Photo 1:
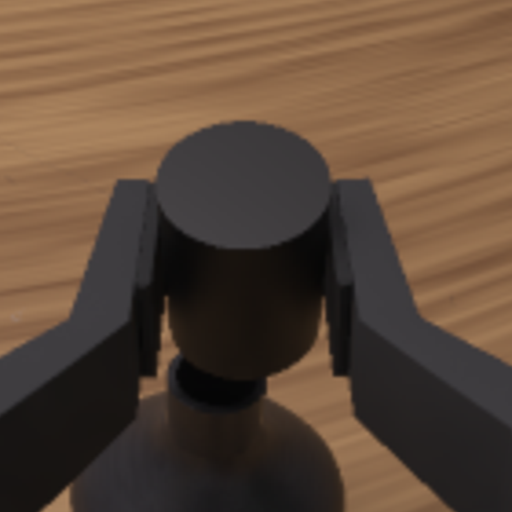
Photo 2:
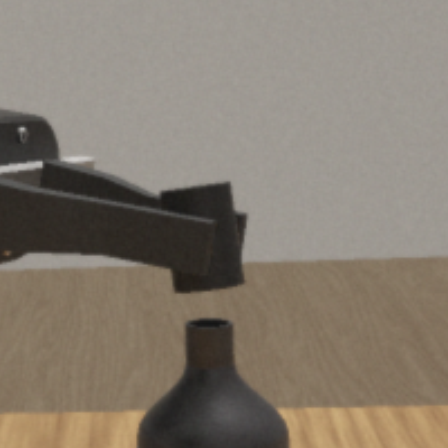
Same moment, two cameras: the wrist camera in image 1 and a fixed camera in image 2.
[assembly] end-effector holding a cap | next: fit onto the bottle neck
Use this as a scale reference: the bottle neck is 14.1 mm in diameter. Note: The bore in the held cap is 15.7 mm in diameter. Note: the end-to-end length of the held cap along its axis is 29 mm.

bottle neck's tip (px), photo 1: (217, 375)
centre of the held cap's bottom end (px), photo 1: (244, 319)
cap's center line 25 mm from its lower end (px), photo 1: (243, 205)
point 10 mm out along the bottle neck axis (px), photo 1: (220, 331)
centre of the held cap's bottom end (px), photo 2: (209, 288)
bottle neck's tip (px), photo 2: (208, 322)
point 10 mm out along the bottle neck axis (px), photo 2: (207, 288)
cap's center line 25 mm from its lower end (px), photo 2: (196, 201)
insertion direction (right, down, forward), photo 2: [0.05, 0.99, 0.12]
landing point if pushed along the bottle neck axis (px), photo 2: (210, 325)
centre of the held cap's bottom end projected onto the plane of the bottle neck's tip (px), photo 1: (239, 367)
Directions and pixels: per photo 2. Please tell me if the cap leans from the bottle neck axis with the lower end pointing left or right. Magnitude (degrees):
right, 6°
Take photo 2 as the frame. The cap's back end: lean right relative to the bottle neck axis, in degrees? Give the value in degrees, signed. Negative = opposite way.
-6
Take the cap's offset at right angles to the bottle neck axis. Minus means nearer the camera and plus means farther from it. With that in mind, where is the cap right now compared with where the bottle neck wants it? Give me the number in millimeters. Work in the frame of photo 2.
-3.5 mm
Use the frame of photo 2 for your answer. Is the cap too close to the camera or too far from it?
Too close
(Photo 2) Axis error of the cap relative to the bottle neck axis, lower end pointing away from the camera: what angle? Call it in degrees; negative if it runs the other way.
-6
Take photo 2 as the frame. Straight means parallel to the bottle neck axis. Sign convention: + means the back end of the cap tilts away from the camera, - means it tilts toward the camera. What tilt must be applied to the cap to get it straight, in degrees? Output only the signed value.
-6
